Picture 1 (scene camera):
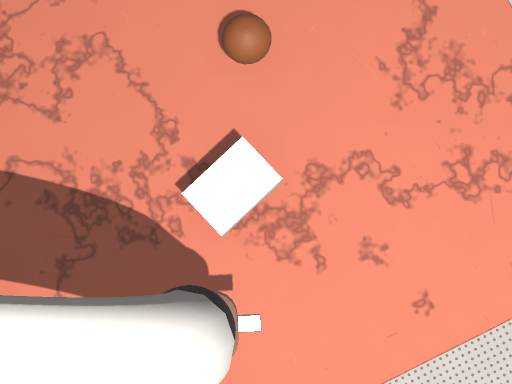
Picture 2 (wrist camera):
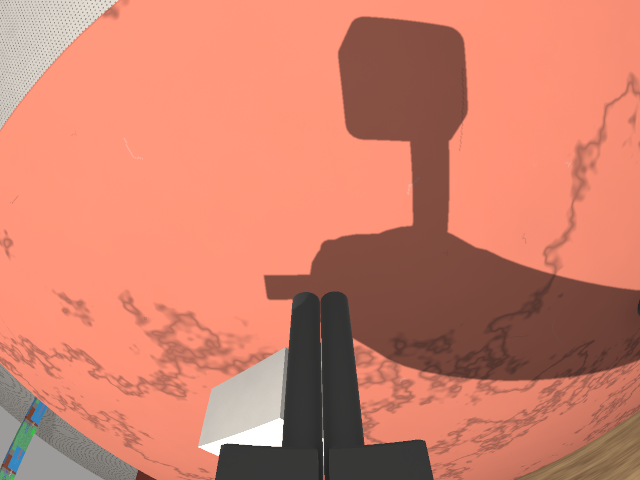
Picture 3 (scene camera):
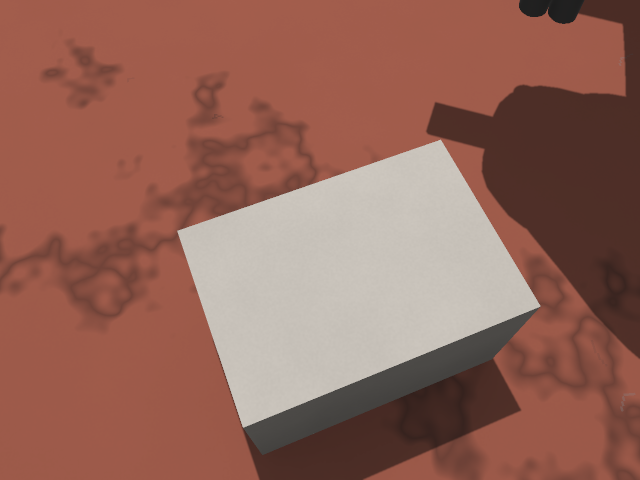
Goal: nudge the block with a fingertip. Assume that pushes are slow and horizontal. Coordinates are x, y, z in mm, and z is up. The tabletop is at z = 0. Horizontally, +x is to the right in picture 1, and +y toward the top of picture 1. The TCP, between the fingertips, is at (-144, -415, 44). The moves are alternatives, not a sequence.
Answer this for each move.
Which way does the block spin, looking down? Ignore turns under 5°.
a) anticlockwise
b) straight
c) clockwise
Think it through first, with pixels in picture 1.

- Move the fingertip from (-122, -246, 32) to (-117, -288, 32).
Center of mass: (232, 187)
Path: (227, 130) to (232, 175)
Looking along the push, its line passes 1 mm left of the center of mass.
The fingertip meets that side 36° from head-on, so it slides along it, and the force ends up left of the center of mass.
That turns it clockwise.
Answer: c

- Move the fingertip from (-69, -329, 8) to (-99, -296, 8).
Center of mass: (232, 187)
Path: (283, 219) to (252, 185)
Looking along the push, its line passes 16 mm right of the center of mass.
Pushing on the right turns it counterclockwise.
Answer: a
